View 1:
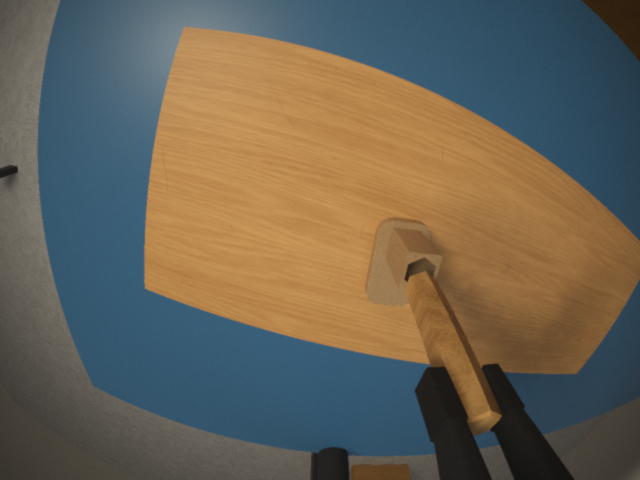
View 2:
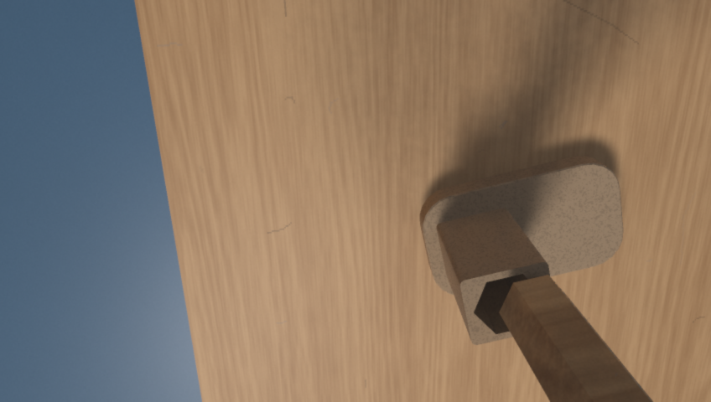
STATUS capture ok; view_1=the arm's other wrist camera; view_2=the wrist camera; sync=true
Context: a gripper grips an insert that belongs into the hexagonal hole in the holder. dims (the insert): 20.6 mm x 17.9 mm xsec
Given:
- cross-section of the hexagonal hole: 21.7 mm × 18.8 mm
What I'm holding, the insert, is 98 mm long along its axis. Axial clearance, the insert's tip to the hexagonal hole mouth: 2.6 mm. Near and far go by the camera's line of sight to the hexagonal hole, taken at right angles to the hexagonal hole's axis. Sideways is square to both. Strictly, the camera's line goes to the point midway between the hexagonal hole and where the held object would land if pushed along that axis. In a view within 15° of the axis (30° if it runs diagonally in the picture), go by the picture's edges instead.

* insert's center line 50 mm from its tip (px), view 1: (445, 341)
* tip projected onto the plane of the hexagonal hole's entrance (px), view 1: (418, 281)
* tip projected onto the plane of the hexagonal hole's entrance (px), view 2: (529, 298)
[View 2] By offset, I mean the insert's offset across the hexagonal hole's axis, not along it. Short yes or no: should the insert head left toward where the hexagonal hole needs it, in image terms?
Yes
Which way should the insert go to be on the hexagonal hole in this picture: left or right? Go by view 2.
left
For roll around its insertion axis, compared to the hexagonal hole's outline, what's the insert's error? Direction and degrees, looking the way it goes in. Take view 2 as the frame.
Clockwise 2°
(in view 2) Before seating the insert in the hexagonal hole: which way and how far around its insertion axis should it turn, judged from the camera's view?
counterclockwise 2°
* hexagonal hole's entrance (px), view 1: (420, 273)
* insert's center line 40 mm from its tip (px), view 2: (597, 396)
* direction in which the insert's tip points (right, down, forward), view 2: [-0.08, -0.36, 0.93]
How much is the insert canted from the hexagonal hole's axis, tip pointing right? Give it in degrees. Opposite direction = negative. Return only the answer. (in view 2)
-2
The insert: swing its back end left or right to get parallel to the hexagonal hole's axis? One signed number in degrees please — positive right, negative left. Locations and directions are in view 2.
-2
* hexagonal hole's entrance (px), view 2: (509, 304)
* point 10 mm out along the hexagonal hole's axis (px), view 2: (519, 323)
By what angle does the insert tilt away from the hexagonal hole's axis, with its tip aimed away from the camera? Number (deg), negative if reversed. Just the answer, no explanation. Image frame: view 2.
-2
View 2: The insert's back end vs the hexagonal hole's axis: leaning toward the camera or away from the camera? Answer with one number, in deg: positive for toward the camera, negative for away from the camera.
-2
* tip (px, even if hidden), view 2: (532, 302)
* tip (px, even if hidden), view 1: (420, 284)
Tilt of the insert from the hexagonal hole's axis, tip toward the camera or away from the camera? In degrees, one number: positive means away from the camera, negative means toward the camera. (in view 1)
-1
